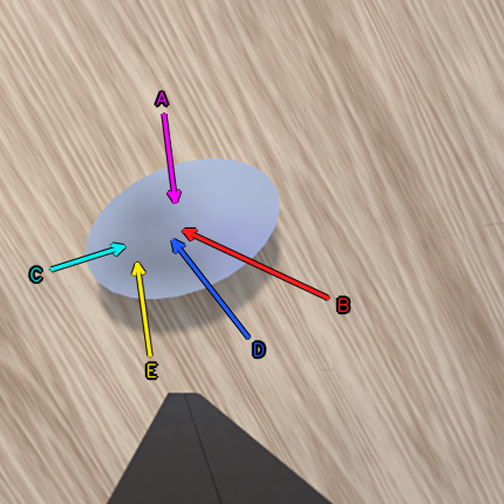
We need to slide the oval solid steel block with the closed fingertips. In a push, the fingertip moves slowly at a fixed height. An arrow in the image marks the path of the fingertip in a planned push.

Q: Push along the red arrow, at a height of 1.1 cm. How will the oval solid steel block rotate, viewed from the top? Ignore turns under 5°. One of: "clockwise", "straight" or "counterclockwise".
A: straight
